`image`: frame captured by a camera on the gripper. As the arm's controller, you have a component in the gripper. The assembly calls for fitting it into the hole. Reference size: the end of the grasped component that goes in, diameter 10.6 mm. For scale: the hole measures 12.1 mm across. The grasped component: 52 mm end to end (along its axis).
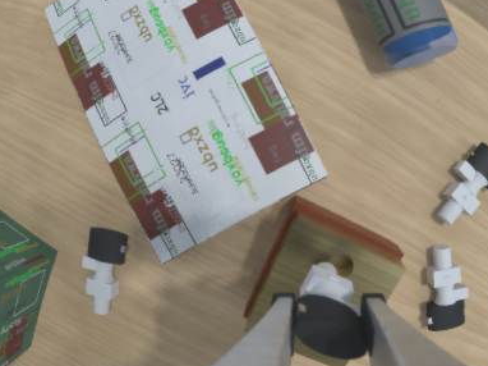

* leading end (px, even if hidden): (324, 272)
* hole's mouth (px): (340, 266)
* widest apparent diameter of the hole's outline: 26 px
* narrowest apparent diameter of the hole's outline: 24 px
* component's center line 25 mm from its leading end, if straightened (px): (326, 297)
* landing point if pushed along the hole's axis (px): (323, 266)
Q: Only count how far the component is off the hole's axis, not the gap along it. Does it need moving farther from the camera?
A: Yes.
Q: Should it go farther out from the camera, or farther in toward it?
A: Farther out from the camera, 1.4 mm.
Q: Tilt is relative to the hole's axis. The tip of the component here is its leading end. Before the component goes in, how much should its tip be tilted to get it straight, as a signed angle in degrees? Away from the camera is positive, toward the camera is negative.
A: +2.7°
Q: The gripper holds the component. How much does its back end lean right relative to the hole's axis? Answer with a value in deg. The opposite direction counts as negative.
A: 0.2
